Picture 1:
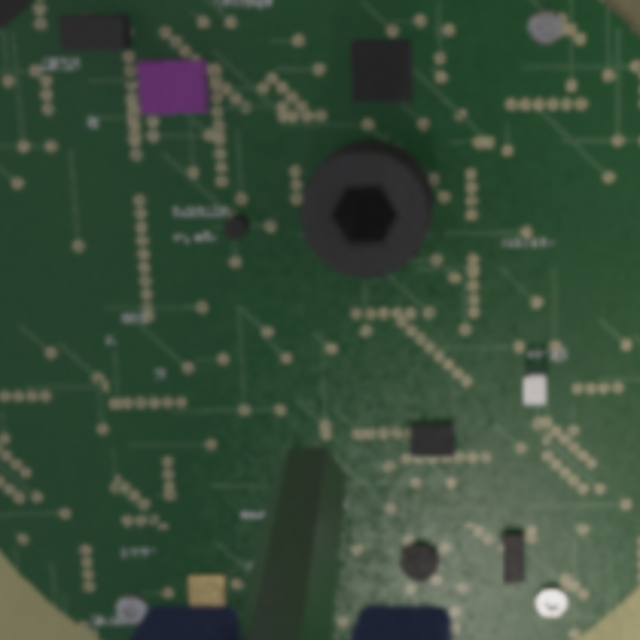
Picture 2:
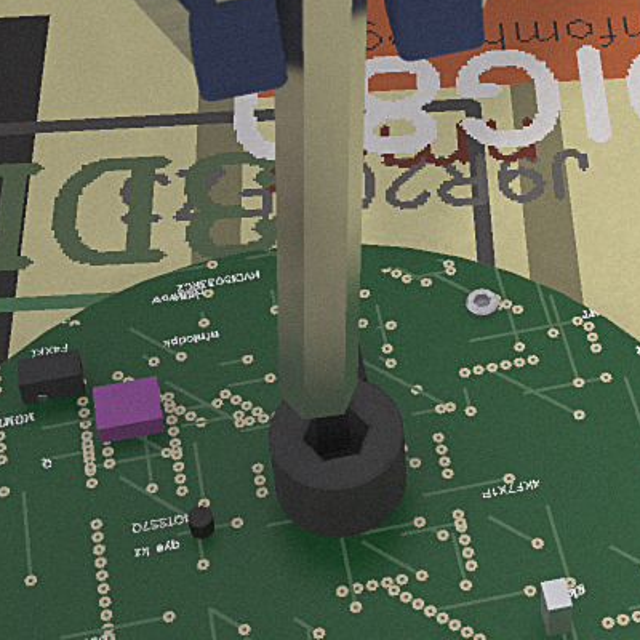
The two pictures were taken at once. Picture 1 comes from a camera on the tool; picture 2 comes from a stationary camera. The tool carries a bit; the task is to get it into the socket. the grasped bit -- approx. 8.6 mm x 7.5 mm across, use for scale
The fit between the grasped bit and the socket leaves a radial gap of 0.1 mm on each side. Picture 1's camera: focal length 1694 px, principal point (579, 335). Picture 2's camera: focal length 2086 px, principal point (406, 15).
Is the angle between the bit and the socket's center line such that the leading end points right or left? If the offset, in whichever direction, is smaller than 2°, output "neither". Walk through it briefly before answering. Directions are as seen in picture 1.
Leading end at (309, 476)
30 mm back along its center line: (294, 569)
If it were straight, that would be at (272, 578)
The difference has a component of 22.7 px right
At about 10.18 px/mm, that's 22.7 / 10.18 = 2.2 mm
Its rear end leans asin(2.2 / 30) = 4° that way, so its leading end points left
=> Left
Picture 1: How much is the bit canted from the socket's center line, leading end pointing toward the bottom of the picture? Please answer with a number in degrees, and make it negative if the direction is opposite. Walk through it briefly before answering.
Leading end at (309, 476)
30 mm back along its center line: (294, 569)
If it were straight, that would be at (272, 578)
The difference has a component of 8.2 px toward the top of the picture
At about 9.44 px/mm, that's 8.2 / 9.44 = 0.9 mm
Its rear end leans asin(0.9 / 30) = 2° that way, so its leading end points toward the bottom of the picture
=> 2
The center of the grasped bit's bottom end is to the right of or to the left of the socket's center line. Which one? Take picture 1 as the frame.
Left
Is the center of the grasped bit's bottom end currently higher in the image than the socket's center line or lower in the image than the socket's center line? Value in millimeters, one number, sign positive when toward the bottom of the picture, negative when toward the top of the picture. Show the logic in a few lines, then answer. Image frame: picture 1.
Leading end at (309, 476), socket at (364, 215)
Gap along the axis ≈ 40.1 mm
Pushed straight in, it lands at (344, 379)
Its miss has a component of 163.3 px toward the bottom of the picture
Scale that way ≈ 7.1 px/mm
Offset = 163.3 / 7.1 = 23.0 mm
=> 23.0
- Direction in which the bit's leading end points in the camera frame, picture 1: [-0.11, -0.23, 0.97]
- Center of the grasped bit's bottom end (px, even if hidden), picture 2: (318, 392)
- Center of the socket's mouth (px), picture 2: (335, 430)
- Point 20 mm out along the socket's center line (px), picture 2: (326, 335)
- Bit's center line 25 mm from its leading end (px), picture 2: (319, 235)
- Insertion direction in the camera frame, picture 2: [0.04, 0.72, 0.69]
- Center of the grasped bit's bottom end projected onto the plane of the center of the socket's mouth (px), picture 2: (339, 589)
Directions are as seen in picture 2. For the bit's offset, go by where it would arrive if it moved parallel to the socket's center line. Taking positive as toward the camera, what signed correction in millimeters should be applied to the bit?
-23.2 mm
